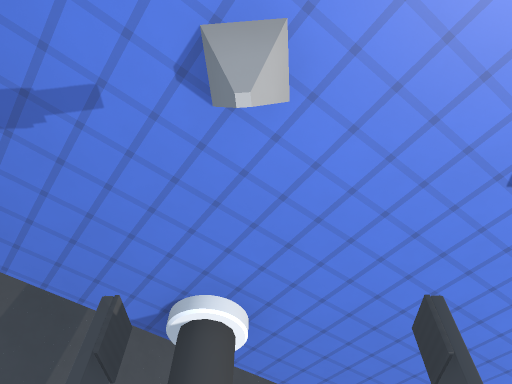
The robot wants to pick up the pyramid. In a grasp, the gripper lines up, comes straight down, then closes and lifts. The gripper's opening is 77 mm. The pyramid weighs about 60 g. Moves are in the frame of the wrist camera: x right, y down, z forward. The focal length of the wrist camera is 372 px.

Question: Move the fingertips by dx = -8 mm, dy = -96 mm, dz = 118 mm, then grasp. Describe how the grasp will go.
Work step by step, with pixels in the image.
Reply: Open fingertips: [183, 82] and [315, 79]
Their height above the table: 36 mm
Way in: clear.
The fingers overlap it by 21 mm from their tips.
Width at the pads: 25 mm
Once gripped, the pads press on it about 20° from head-on.
Weight: about 60 g
Center of mass: [246, 74], 3 mm horizontally from the middle of where it's gripped
The pads can hold that.
Answer: It's held firmly, and lifts cleanly.

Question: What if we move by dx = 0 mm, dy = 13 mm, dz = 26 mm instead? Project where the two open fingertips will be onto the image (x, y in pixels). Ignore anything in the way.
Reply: [153, 324] and [383, 324]

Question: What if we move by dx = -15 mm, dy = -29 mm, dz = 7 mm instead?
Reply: [84, 200] and [354, 198]

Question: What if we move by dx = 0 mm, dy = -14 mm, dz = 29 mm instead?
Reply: [155, 242] and [380, 241]

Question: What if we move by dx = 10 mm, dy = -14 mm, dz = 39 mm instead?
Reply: [189, 239] and [398, 237]

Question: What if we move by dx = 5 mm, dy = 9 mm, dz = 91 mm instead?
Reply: [198, 272] and [349, 272]

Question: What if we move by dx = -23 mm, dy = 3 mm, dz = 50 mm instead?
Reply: [114, 279] and [305, 279]
